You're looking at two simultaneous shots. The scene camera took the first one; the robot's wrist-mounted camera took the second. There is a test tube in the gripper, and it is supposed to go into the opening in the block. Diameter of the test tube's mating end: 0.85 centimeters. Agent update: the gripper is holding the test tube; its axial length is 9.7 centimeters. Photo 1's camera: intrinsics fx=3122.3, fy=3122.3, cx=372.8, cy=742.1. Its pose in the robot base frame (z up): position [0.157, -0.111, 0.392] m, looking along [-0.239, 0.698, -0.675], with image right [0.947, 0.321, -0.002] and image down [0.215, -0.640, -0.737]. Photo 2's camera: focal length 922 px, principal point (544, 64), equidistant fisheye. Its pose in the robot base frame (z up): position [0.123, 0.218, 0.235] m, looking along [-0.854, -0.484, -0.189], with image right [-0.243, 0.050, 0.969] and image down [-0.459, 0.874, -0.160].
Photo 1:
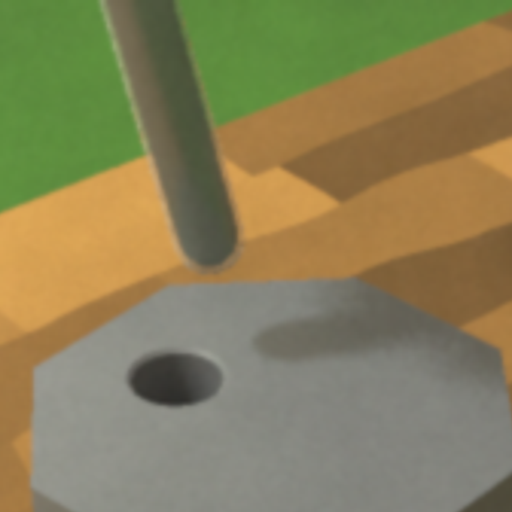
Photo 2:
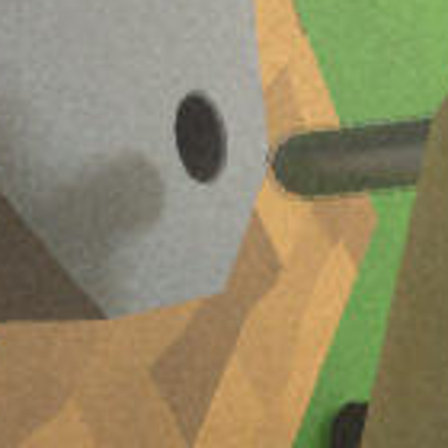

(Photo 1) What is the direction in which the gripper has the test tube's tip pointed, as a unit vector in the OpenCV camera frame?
[0.21, 0.73, 0.66]
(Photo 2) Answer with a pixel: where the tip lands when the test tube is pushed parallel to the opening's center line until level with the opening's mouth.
(182, 180)
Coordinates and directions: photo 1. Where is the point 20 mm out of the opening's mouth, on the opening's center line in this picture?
(169, 235)
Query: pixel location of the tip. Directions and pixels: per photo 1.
(217, 266)
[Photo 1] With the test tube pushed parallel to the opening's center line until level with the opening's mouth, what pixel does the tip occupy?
(220, 349)
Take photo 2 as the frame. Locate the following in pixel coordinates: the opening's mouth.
(202, 137)
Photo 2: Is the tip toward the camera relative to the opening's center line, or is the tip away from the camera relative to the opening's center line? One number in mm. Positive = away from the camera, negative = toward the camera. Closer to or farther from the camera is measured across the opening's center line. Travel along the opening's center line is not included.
-5.8
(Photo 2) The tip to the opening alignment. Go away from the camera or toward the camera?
away
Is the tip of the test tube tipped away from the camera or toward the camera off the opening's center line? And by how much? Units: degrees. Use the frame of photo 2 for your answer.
12° toward
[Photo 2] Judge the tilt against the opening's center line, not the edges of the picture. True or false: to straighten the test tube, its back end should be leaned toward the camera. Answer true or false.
true
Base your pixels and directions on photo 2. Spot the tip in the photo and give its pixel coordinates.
(267, 168)
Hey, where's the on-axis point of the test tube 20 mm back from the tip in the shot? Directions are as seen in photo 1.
(175, 122)
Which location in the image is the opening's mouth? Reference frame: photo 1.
(177, 376)
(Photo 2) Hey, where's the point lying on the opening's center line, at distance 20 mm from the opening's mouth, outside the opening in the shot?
(344, 115)
